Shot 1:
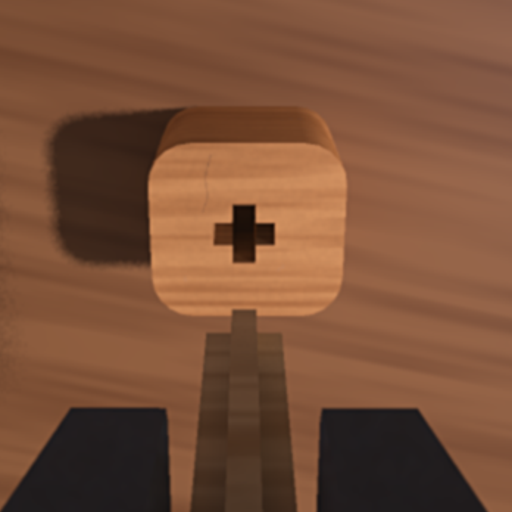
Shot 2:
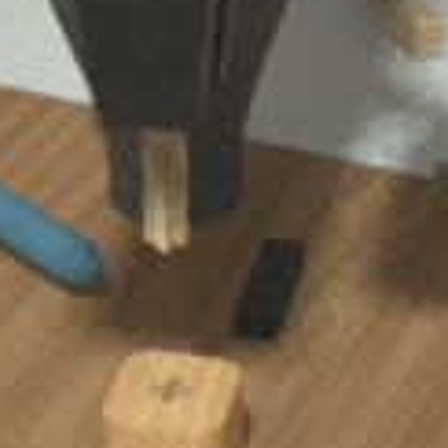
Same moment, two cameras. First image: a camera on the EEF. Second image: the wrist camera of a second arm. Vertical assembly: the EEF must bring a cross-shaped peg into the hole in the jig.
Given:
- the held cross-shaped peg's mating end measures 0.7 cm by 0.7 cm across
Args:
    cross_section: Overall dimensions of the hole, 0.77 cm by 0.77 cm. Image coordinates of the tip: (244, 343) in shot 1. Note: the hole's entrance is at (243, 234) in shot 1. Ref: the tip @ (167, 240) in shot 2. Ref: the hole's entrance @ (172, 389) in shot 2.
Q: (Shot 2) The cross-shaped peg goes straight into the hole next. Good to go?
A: Yes. It's lined up and straight, so slide it straight in.
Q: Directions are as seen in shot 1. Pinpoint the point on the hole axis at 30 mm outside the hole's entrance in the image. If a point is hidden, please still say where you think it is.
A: (243, 337)
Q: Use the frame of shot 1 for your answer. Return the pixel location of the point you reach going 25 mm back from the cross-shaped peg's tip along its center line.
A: (243, 502)
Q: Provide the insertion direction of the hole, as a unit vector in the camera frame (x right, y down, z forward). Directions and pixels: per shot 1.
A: [0.01, -0.41, 0.91]
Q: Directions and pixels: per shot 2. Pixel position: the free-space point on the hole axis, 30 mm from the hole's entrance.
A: (167, 247)
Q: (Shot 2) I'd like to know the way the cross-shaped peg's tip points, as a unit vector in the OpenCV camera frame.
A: [0.00, 0.75, 0.67]
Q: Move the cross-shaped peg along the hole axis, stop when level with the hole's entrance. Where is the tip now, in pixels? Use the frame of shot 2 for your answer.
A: (173, 390)
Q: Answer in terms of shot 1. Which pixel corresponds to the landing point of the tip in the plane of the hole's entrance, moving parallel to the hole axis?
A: (244, 233)
